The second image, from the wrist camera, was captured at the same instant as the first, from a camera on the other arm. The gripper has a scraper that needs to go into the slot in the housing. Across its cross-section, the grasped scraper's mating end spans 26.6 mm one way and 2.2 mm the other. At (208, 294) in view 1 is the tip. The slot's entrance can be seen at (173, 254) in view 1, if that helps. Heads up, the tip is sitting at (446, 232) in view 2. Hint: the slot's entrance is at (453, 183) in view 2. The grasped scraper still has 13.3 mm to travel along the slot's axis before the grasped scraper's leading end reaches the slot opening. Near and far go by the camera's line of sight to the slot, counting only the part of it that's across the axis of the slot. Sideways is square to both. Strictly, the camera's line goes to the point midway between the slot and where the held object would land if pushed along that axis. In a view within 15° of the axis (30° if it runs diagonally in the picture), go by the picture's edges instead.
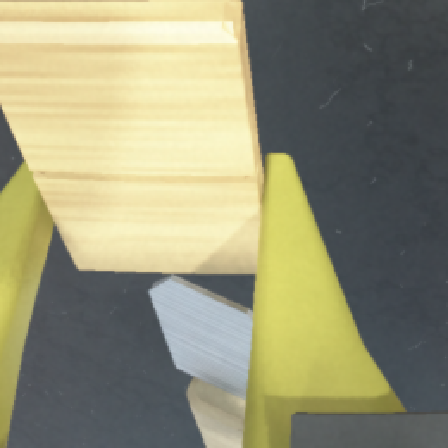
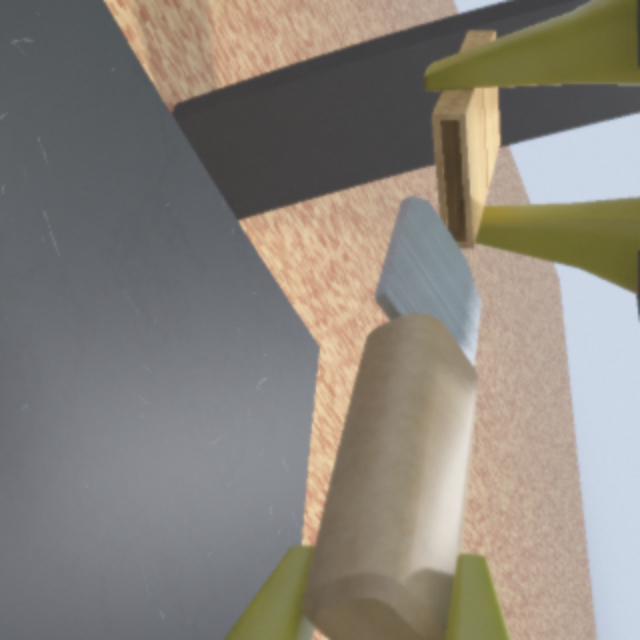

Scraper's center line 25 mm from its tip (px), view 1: (224, 356)
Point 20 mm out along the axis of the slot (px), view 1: (191, 308)
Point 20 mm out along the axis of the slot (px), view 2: (438, 231)
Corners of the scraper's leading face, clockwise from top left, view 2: (424, 202), (429, 200), (467, 261), (463, 263)
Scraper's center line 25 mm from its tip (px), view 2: (433, 301)
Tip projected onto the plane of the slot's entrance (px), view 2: (455, 200)
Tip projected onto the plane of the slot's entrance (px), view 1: (198, 256)
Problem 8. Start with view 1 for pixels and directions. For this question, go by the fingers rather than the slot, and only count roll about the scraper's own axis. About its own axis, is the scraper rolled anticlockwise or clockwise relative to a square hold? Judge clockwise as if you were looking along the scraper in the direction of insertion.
Anticlockwise
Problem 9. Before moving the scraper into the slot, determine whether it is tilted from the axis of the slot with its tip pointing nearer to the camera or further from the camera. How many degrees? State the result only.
3° further
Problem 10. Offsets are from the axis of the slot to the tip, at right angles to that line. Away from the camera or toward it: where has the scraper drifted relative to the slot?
Toward it
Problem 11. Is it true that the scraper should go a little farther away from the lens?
Yes
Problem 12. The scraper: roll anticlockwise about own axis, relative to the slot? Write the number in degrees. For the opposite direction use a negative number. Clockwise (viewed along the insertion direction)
26
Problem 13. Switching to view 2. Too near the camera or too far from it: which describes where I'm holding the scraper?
Too far from it.
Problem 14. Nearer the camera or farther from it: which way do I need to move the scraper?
Nearer the camera.
